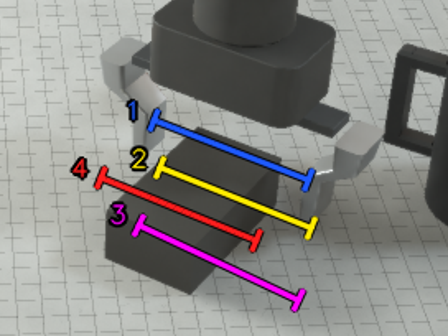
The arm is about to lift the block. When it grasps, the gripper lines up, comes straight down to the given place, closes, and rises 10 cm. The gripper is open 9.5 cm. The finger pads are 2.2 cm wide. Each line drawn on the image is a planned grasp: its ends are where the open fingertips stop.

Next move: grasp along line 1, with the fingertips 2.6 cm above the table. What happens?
It's held firmly, and lifts cleanly.
